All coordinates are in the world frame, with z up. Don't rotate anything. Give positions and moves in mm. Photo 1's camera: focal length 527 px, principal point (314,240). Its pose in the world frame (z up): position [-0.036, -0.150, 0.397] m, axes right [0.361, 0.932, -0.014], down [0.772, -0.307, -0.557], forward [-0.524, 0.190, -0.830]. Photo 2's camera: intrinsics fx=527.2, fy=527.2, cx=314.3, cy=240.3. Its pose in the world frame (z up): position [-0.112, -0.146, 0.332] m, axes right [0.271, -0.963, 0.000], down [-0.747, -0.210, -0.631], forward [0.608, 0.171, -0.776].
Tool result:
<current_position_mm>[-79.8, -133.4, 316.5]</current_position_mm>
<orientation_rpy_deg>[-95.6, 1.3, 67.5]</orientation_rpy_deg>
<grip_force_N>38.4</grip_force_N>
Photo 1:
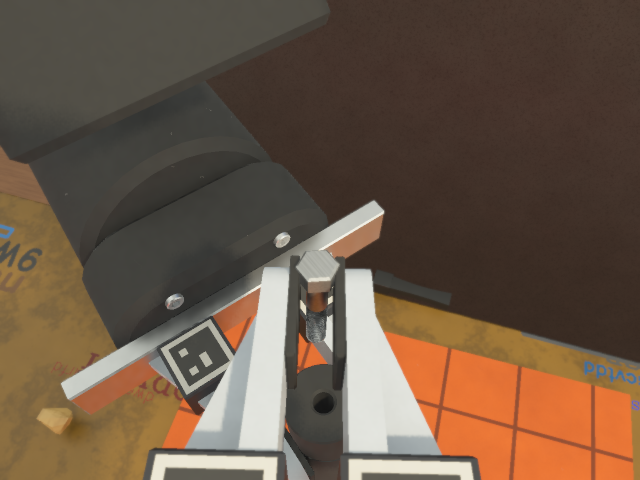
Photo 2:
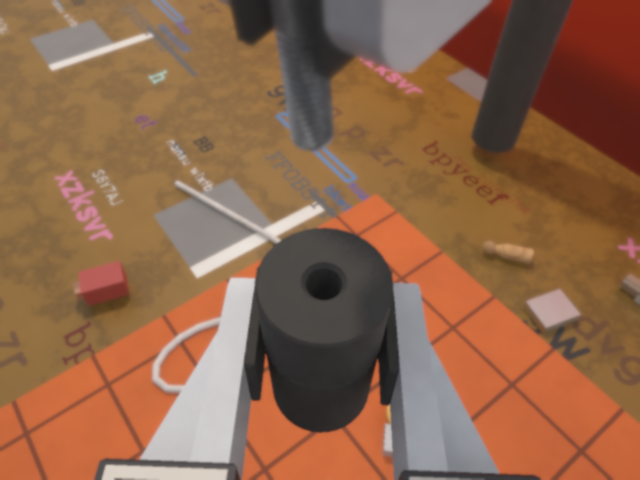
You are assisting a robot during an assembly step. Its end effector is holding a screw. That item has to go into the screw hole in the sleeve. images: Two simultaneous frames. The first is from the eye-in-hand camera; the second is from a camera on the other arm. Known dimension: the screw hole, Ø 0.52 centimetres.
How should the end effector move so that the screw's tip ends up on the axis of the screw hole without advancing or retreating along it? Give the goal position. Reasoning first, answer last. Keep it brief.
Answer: Now at [-79.8, -133.4, 316.5]
Move by [2.7, -0.8, 0.2]
x: -79.8 + 2.7 = -77.1
y: -133.4 - 0.8 = -134.2
z: 316.5 + 0.2 = 316.7
Answer: [-77.1, -134.2, 316.7]
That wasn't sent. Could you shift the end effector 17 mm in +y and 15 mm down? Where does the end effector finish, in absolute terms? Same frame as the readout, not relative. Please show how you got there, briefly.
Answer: Now at [-79.8, -133.4, 316.5]
Move by [0.0, 17.0, -15.0]
x: -79.8 + 0.0 = -79.8
y: -133.4 + 17.0 = -116.4
z: 316.5 - 15.0 = 301.5
Answer: [-79.8, -116.4, 301.5]
